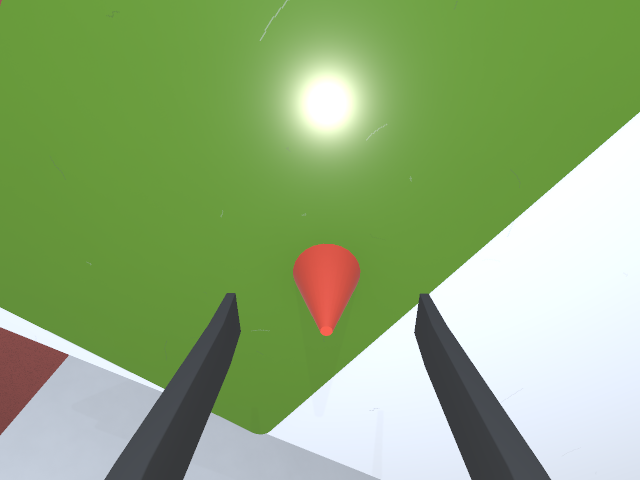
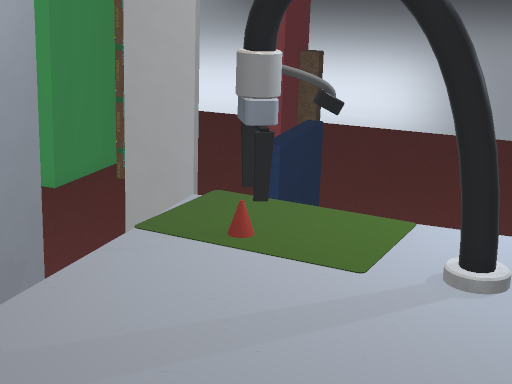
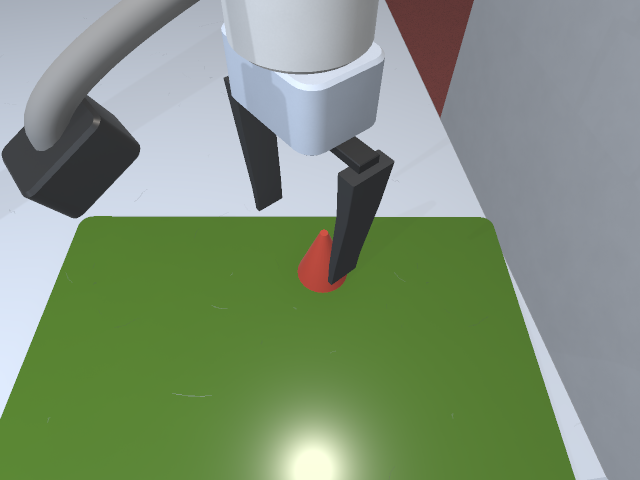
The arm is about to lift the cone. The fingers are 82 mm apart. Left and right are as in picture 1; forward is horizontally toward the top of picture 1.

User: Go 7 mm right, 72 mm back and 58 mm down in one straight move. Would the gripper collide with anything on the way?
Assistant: No.
